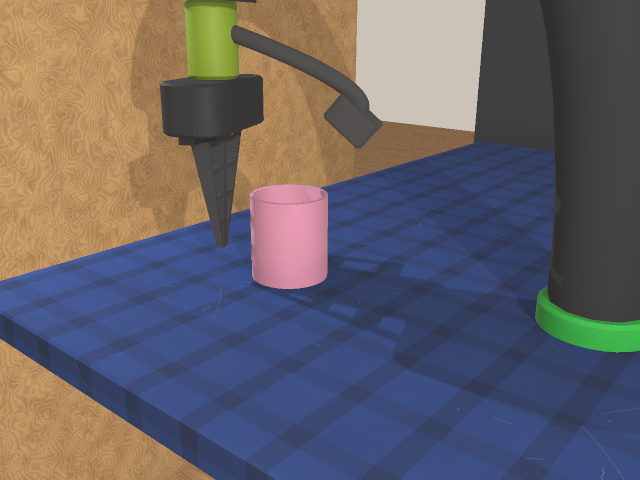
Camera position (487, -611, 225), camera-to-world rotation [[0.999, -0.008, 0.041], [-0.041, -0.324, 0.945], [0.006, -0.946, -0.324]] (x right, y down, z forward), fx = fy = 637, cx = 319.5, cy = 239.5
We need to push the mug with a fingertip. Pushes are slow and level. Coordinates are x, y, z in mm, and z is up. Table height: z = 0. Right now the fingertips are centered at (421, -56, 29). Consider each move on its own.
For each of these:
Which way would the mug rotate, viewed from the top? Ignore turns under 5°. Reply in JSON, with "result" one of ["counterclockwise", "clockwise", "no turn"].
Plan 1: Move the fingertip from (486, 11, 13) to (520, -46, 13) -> {"result": "clockwise"}
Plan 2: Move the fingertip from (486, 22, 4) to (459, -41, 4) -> {"result": "counterclockwise"}
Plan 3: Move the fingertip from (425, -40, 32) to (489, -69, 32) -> {"result": "counterclockwise"}
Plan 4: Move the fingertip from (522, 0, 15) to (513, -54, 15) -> {"result": "clockwise"}
